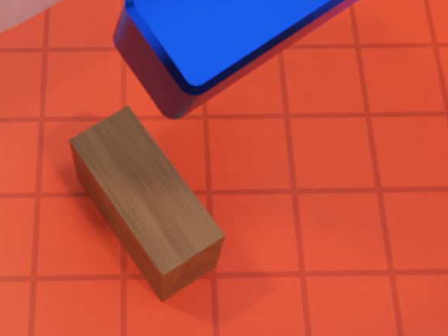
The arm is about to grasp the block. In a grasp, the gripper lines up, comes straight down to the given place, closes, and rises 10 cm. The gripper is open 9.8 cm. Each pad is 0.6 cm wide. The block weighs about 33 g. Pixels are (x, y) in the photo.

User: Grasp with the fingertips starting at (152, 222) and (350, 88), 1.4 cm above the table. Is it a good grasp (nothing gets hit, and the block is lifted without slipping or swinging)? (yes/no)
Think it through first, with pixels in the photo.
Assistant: Way in: a finger hits the block at (155, 206).
Answer: no
